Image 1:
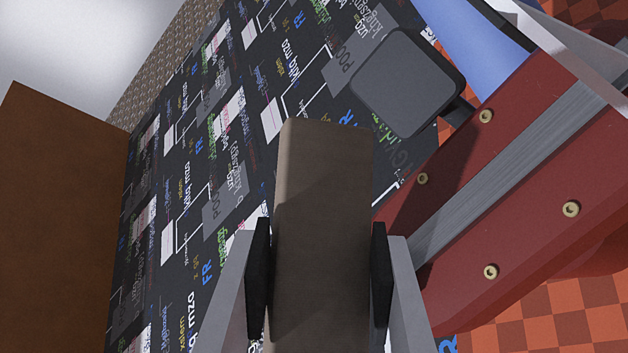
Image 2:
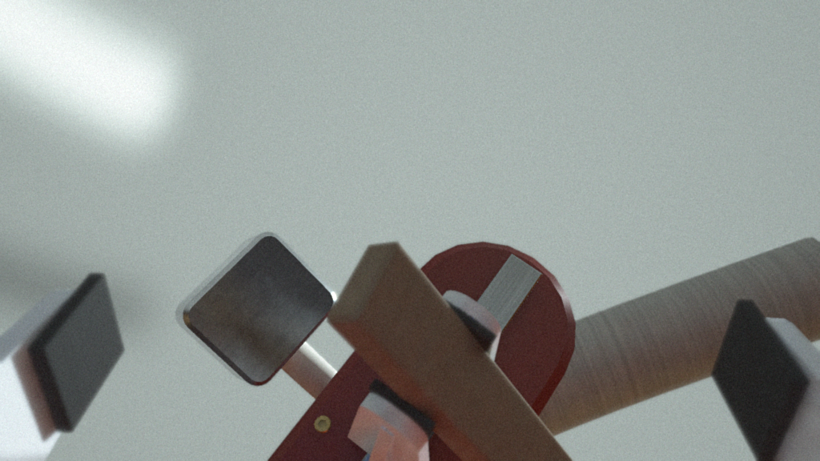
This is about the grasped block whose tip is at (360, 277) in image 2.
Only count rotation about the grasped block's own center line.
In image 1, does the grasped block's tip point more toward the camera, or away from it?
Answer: Away

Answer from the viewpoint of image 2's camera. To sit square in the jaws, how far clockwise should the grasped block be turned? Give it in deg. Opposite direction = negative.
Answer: +16

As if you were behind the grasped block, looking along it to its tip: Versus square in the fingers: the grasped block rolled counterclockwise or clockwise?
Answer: Clockwise
